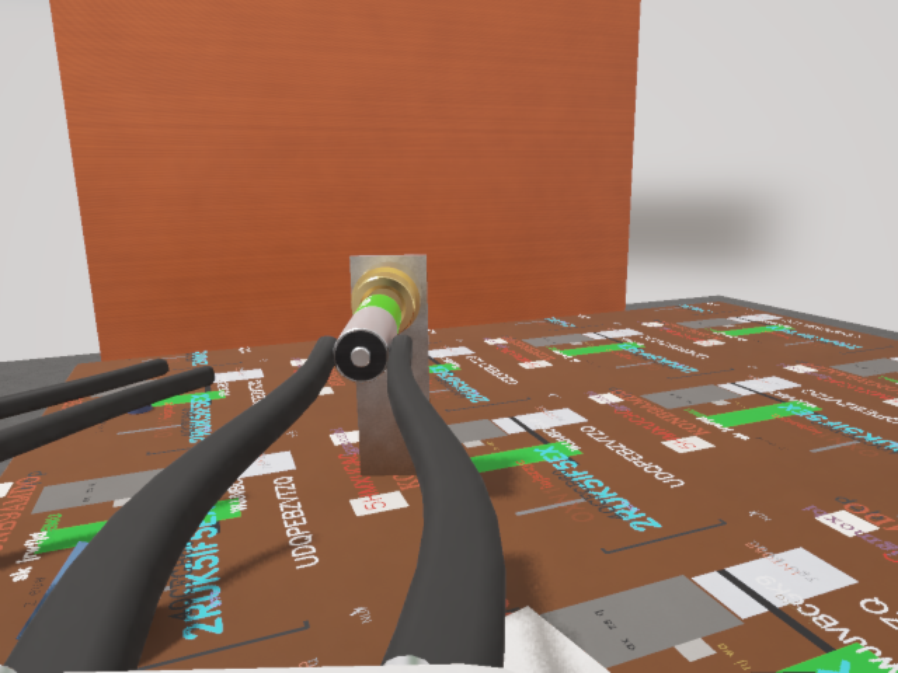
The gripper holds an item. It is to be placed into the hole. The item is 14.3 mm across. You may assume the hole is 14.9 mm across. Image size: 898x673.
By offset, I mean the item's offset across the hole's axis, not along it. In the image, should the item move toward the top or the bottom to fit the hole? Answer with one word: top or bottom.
bottom
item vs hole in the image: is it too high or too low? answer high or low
high
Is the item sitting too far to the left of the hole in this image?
No
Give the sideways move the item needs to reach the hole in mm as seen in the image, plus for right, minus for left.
-2.9 mm
